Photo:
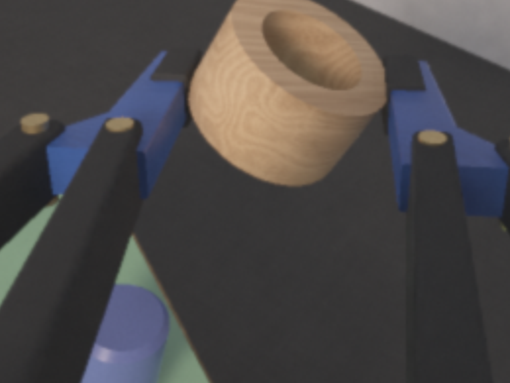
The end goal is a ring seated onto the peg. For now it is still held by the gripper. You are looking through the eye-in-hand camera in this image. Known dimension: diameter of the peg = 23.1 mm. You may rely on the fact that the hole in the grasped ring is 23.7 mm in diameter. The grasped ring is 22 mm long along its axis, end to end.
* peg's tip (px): (123, 316)
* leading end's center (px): (264, 118)
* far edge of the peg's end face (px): (132, 285)
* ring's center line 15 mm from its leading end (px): (296, 71)
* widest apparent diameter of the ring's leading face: 165 px
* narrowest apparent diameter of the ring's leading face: 101 px
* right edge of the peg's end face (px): (162, 323)
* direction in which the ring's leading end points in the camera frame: [-0.47, 0.71, 0.53]
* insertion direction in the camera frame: [-0.23, 0.86, 0.46]
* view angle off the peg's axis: 40°
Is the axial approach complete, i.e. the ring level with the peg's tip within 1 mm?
no
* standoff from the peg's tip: 54.3 mm
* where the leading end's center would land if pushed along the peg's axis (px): (219, 289)
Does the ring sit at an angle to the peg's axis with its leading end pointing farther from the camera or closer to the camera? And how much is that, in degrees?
8° farther
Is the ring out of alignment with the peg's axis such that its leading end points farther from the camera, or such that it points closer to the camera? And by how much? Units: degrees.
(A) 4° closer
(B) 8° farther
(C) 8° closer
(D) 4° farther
B
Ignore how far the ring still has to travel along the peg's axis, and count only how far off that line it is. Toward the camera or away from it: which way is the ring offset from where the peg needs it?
Away
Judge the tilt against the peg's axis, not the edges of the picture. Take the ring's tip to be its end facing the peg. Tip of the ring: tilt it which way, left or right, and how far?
15° to the right
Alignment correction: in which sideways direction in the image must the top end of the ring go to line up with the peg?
Left
